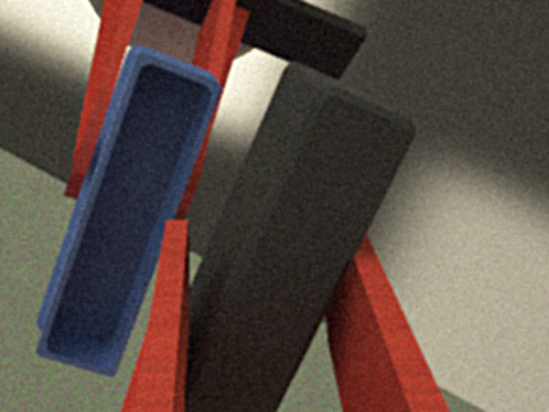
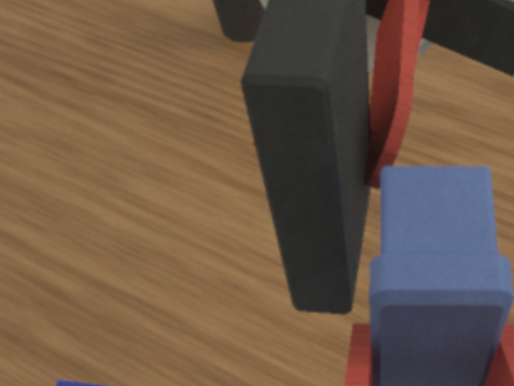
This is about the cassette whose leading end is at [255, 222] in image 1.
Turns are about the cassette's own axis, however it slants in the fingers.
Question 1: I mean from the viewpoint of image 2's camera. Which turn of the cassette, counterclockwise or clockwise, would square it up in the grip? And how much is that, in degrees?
clockwise, 22 degrees
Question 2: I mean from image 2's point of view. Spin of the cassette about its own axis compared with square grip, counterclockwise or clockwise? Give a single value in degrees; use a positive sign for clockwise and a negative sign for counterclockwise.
-22
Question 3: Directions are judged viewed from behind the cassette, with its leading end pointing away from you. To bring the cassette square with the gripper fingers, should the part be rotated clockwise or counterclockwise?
counterclockwise
